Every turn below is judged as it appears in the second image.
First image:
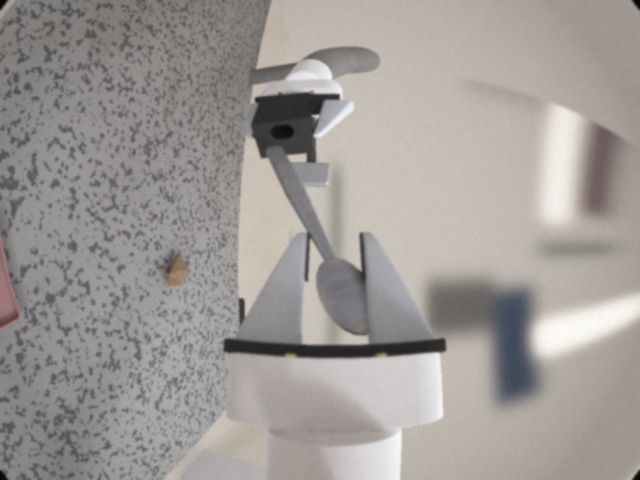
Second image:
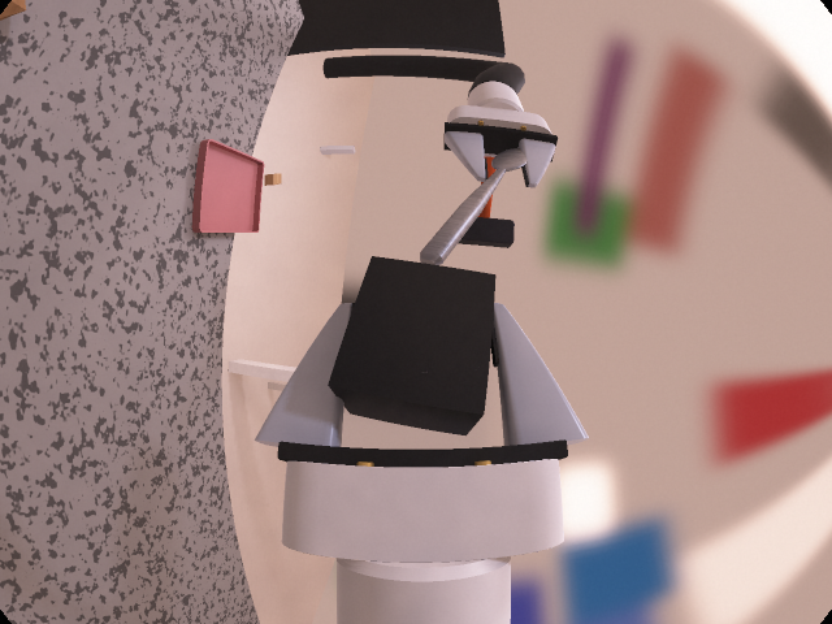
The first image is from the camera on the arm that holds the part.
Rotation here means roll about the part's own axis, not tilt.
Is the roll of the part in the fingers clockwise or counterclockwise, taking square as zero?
Counterclockwise
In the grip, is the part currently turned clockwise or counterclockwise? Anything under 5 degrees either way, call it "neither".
Counterclockwise
